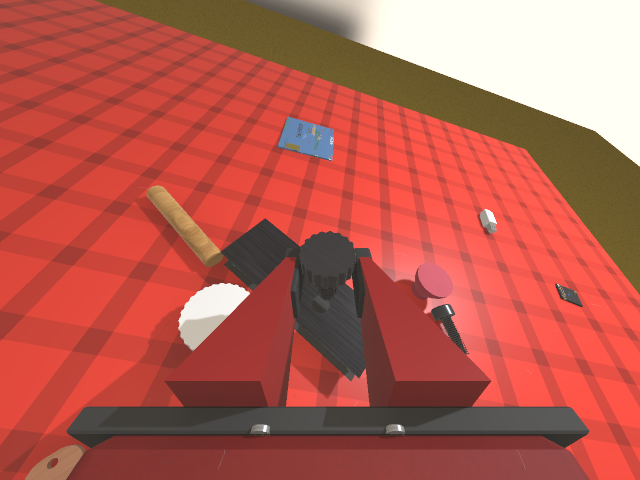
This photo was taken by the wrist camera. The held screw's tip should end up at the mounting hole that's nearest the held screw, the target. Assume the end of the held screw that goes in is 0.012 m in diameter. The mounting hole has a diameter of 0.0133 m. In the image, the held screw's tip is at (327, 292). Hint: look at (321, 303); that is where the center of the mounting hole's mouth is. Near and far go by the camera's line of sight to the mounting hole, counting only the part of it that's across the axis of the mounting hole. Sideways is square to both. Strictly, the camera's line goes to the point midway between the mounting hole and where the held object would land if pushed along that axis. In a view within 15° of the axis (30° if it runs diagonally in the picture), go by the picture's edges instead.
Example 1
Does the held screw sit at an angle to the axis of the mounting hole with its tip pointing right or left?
right
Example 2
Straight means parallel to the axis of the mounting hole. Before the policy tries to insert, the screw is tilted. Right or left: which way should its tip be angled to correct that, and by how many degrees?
Left, 12 degrees
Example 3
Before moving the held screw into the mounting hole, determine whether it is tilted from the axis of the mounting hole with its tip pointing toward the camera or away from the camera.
toward
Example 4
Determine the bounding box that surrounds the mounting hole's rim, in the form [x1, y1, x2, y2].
[312, 295, 329, 312]
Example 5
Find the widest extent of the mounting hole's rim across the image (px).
18 px
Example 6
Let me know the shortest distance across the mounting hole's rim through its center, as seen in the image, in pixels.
17 px
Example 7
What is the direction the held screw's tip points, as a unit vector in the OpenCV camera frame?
[0.00, 0.63, 0.78]
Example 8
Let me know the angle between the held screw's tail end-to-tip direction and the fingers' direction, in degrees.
72°
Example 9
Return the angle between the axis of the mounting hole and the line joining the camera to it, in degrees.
18°
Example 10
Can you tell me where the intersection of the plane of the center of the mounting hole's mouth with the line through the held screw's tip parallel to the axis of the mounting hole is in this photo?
(321, 304)
